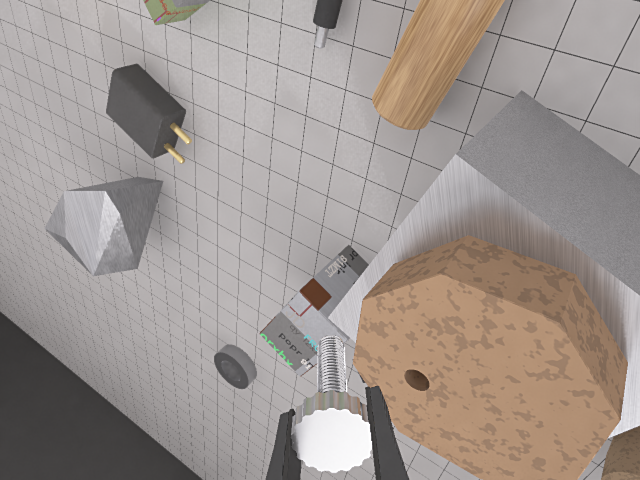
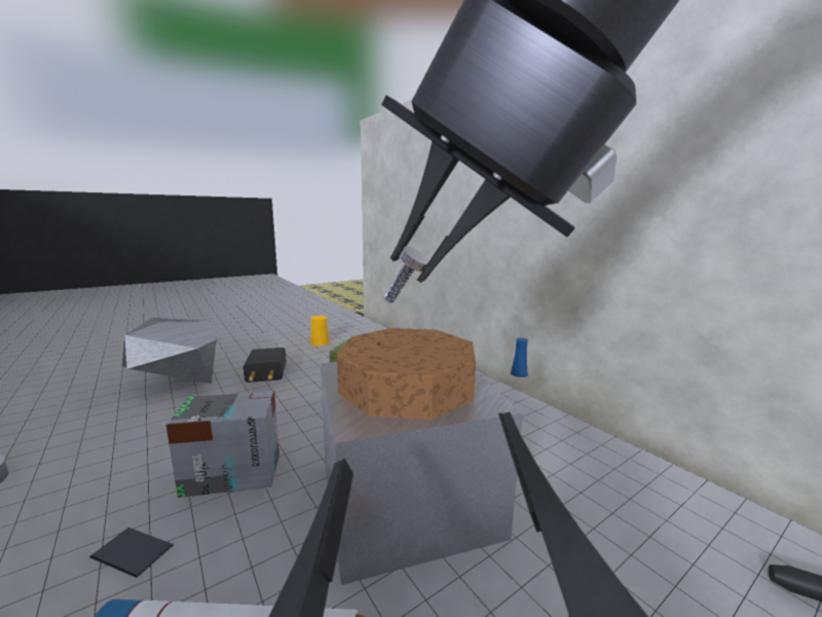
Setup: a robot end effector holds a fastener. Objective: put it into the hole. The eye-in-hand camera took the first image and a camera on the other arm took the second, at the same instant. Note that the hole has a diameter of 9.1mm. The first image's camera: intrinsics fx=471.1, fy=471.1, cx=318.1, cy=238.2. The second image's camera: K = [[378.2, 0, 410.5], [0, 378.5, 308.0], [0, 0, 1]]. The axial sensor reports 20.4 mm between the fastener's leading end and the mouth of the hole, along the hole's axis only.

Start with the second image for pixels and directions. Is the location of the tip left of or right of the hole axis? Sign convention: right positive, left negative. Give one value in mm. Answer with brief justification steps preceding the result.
Tip at [388, 299], hole at [383, 343]
Gap along the axis ≈ 20.4 mm
Pushed straight in, it lands at [388, 328]
Its miss has a component of 4.5 px right
Scale that way ≈ 1.55 px/mm
Offset = 4.5 / 1.55 = 2.9 mm
=> +2.9

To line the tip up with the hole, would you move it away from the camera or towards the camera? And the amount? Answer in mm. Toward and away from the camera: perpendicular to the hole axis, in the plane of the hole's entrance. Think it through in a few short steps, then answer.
The second image: tip at [388, 299], hole at [383, 343]
The first image: tip at [331, 345], hole at [416, 380]
Let g be the gap along the axis, d the offset away from the second image's camera, and s the offset to the right in the second image
s ≈ 2.9 mm
In the second image it looks 29.3 mm out along the axis: 0.94 g + 0.33 d = 29.3
In the first image it looks -26.1 mm across the axis (right is positive): -0.9 d + 0.44 s = -26.1
Solving: g = 20.5 mm, d = 30.4 mm
=> towards, 30.4 mm

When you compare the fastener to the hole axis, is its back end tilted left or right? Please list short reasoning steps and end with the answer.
Tip at [388, 299]
30 mm back along its center line: [411, 264]
If it were straight, that would be at [388, 254]
The difference has a component of 22.5 px right
At about 1.55 px/mm, that's 22.5 / 1.55 = 14.5 mm
Its back end leans asin(14.5 / 30) = 29° that way, so its tip points left
=> right

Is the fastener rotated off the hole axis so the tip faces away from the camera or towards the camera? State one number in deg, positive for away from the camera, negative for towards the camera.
+19
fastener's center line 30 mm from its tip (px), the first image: [332, 417]
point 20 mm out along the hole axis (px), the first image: [390, 423]
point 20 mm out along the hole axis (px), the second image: [383, 311]
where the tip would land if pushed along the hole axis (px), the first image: [363, 307]

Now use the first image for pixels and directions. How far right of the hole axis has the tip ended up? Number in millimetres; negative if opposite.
-27.7

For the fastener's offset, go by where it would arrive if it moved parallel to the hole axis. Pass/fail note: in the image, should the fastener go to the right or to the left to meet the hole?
To the right

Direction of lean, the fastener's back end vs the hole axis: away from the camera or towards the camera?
towards

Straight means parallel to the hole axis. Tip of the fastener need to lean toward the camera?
Yes
